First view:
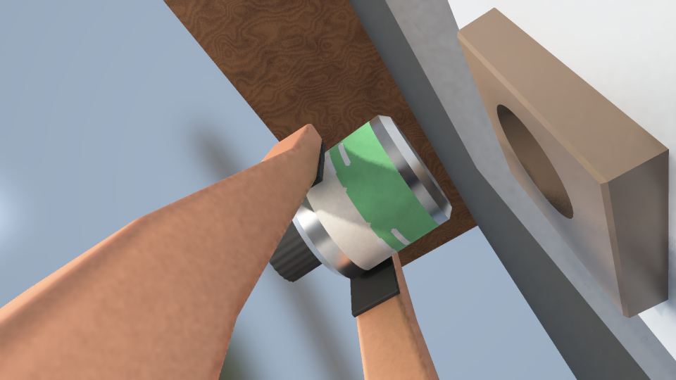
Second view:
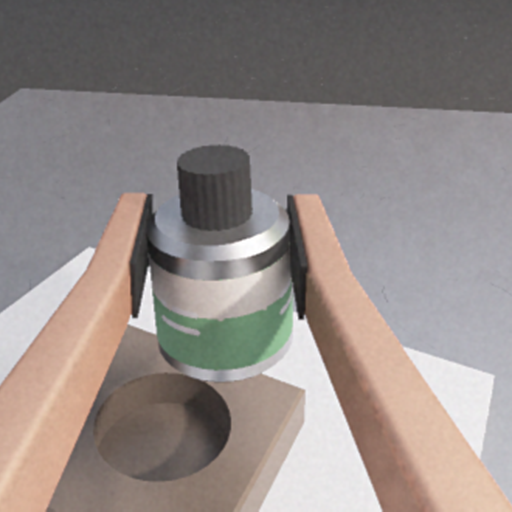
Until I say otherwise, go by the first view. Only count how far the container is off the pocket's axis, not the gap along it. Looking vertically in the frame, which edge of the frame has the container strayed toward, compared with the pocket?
The top edge

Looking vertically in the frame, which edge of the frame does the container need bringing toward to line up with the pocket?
The bottom edge

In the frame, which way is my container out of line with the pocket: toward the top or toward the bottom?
top

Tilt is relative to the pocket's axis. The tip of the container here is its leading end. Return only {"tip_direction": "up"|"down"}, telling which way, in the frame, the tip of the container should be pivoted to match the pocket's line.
{"tip_direction": "down"}

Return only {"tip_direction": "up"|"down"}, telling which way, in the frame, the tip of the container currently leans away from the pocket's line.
{"tip_direction": "up"}

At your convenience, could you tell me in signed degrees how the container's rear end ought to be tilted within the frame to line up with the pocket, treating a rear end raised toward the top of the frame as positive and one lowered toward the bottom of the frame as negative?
+3°

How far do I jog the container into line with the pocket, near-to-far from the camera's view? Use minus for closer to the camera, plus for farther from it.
+5.6 mm

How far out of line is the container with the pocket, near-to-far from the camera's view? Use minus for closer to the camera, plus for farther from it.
-5.6 mm

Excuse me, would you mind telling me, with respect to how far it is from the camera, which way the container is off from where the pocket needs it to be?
Too near the camera
